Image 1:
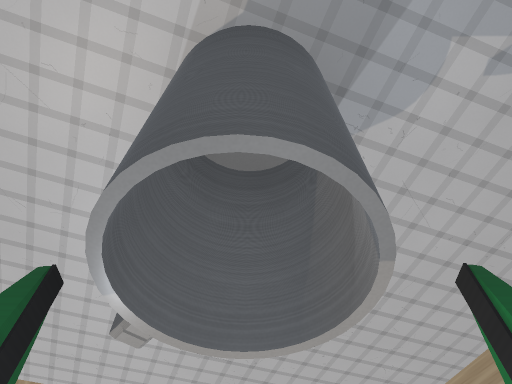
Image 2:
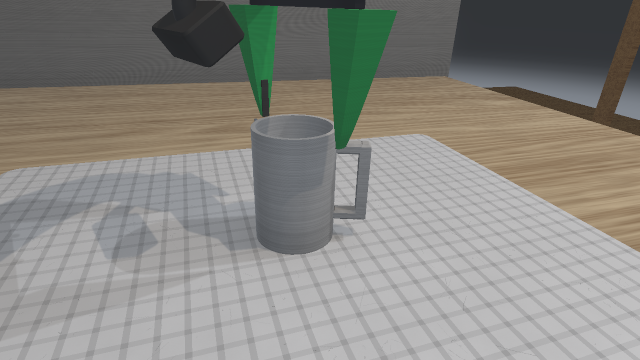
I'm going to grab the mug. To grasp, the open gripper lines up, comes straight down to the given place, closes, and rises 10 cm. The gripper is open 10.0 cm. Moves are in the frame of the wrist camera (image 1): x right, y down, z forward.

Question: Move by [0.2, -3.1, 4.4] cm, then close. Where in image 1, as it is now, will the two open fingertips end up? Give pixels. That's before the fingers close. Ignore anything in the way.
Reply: [128, 163] and [397, 162]

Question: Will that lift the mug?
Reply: Yes

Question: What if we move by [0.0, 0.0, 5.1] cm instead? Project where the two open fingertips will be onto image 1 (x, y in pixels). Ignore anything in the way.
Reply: [129, 244] and [386, 244]
